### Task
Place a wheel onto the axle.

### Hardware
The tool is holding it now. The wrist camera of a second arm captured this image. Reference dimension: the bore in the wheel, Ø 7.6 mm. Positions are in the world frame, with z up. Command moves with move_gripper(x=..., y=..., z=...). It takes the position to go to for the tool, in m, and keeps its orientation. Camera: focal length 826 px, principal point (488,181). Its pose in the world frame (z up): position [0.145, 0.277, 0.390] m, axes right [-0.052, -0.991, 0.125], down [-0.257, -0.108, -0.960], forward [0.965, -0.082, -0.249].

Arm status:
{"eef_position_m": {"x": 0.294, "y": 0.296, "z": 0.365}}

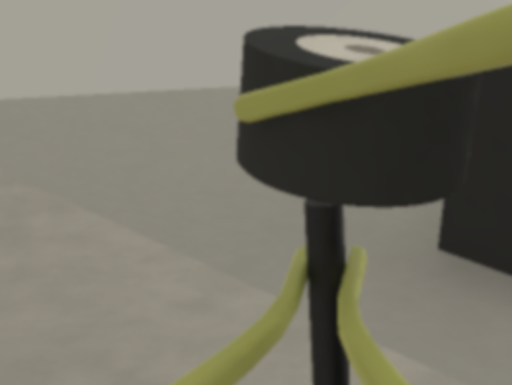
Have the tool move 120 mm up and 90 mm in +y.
move_gripper(x=0.294, y=0.386, z=0.485)
